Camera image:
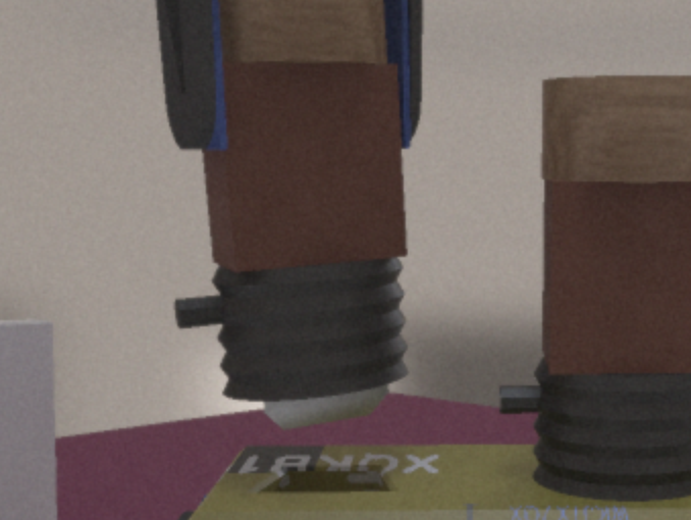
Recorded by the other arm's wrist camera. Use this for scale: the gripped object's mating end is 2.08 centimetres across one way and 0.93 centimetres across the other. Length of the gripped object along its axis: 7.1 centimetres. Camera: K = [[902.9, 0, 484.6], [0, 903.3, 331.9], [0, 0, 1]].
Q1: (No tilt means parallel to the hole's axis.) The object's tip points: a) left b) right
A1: b
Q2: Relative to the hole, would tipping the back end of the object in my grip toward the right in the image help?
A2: Yes
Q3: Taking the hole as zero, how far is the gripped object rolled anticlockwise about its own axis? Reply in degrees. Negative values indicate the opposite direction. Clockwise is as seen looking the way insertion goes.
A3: 27
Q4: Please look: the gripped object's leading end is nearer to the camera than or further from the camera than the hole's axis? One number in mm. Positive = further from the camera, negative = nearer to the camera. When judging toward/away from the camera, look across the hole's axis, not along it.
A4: 0.3
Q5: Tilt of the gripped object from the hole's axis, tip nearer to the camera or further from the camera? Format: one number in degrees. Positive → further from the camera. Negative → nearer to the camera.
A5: -1
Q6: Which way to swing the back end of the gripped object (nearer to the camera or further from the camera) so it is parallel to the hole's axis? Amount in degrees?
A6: 1 degree nearer
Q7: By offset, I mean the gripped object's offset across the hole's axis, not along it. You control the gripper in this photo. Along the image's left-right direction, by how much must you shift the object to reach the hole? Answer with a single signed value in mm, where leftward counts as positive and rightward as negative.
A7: -0.7 mm
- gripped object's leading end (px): x=321, y=417
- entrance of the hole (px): x=328, y=478
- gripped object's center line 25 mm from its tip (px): x=310, y=268
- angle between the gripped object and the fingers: 2 degrees
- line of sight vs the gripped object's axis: 74 degrees
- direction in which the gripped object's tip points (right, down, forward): [0.04, 0.98, 0.19]
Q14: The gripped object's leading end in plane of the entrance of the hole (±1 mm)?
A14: no
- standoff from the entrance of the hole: 10.6 mm
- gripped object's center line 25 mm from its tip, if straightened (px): x=315, y=268
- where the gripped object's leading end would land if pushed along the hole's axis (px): x=324, y=477
